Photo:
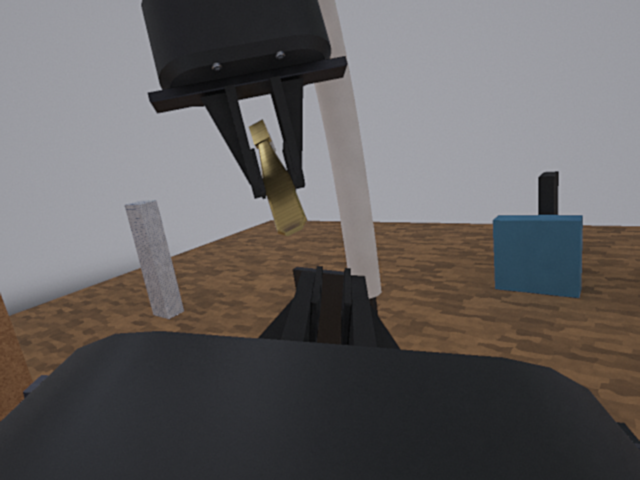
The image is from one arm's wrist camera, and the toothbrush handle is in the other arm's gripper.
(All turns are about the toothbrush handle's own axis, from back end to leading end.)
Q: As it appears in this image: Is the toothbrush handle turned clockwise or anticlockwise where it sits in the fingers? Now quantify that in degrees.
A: 18° anticlockwise

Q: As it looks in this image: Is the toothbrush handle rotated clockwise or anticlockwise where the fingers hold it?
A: anticlockwise

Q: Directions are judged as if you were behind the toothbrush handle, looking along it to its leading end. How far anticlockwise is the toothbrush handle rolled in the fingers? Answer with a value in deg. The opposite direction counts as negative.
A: -18
